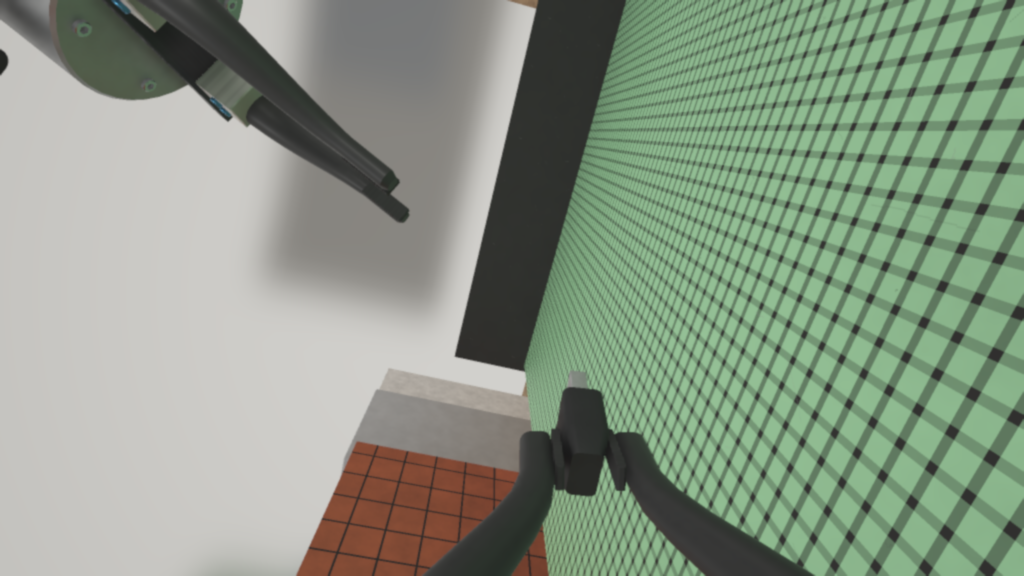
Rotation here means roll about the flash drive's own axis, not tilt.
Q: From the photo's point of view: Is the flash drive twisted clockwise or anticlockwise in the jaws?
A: Clockwise
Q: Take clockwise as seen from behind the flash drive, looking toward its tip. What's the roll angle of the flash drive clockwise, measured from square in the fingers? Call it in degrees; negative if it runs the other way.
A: +5.7
